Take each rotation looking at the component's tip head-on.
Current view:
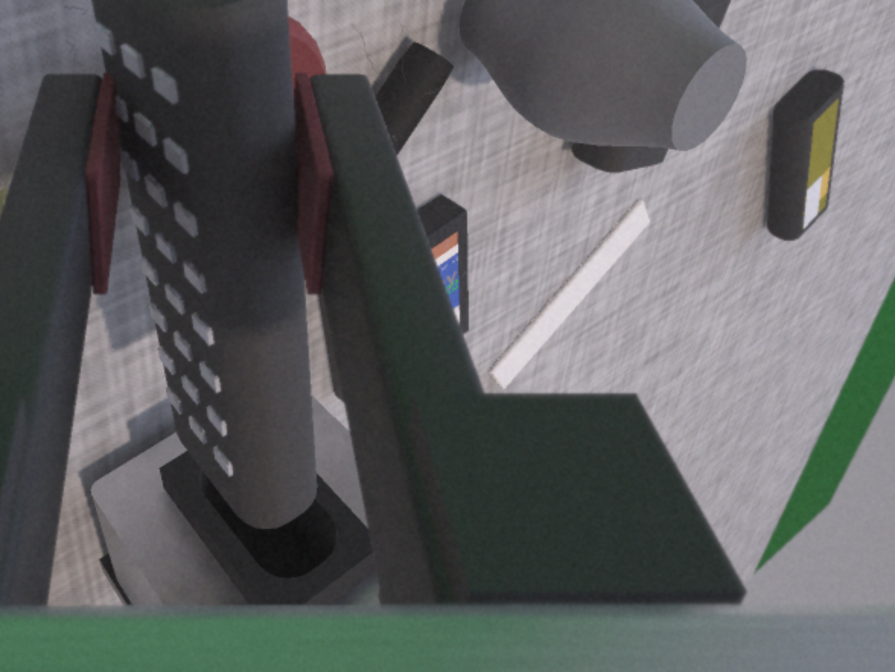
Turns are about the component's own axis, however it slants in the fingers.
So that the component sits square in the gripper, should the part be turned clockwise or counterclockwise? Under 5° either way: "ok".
counterclockwise
